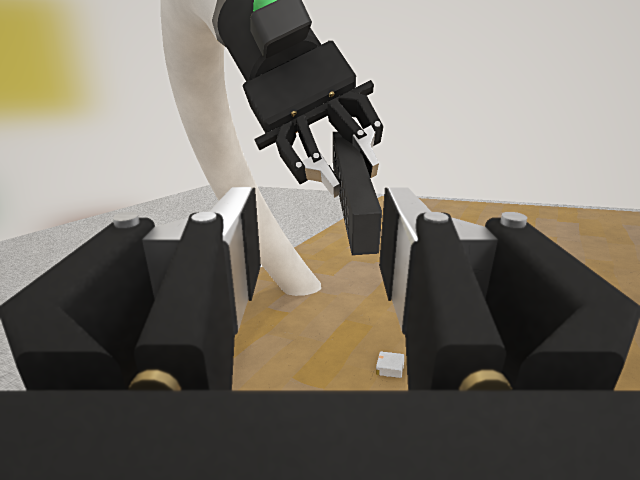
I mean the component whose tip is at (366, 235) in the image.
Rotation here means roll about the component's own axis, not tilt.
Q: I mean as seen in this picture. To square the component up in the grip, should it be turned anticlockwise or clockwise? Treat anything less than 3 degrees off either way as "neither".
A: anticlockwise

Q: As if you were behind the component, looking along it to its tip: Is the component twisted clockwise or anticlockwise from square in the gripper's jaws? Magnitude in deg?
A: anticlockwise, 18 degrees

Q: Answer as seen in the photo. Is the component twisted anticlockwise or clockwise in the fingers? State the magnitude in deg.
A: clockwise, 18 degrees
